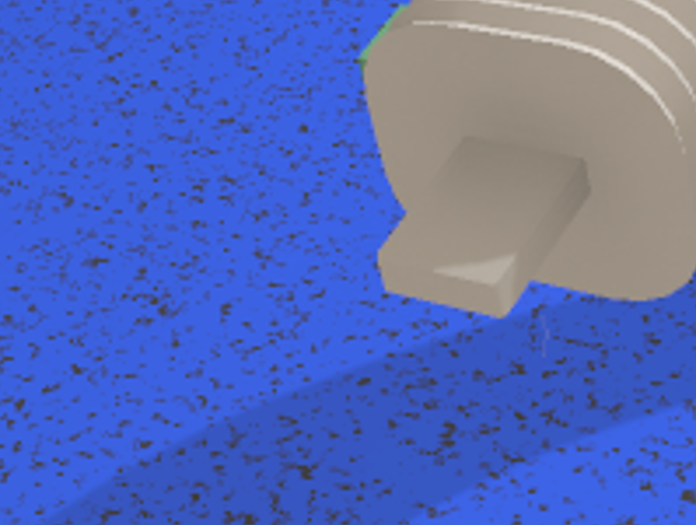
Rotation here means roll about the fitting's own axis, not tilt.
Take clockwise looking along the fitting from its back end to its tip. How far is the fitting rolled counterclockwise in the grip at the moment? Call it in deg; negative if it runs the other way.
+8
